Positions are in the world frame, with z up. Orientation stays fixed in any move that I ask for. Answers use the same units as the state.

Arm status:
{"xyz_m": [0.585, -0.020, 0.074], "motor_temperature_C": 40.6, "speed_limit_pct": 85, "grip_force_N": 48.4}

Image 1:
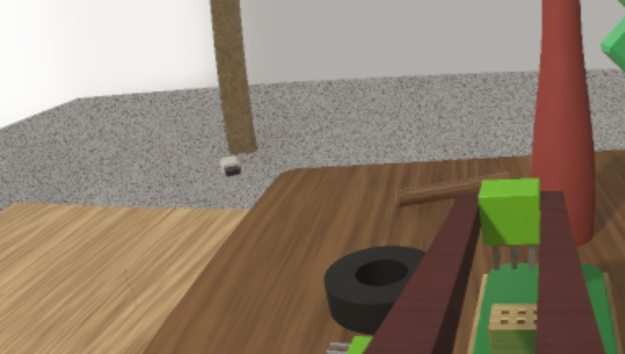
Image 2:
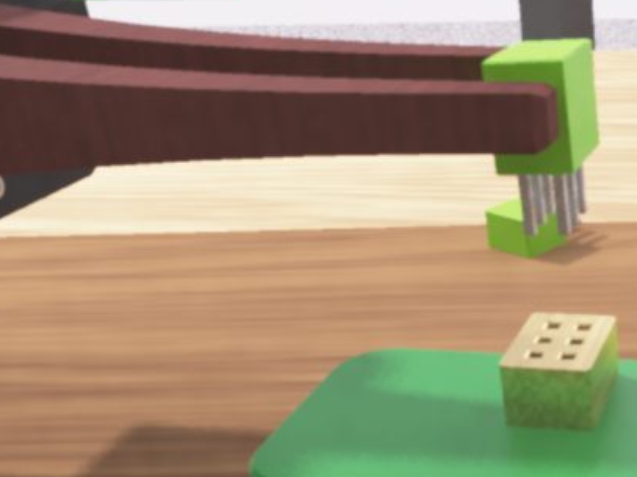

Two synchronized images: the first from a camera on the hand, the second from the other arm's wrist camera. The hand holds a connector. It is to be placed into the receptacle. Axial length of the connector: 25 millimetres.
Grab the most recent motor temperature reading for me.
40.6 C

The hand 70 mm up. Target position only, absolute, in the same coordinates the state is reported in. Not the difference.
[0.585, -0.020, 0.144]

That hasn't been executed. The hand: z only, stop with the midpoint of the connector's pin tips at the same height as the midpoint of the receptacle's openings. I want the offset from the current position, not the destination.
[0.000, 0.000, -0.019]
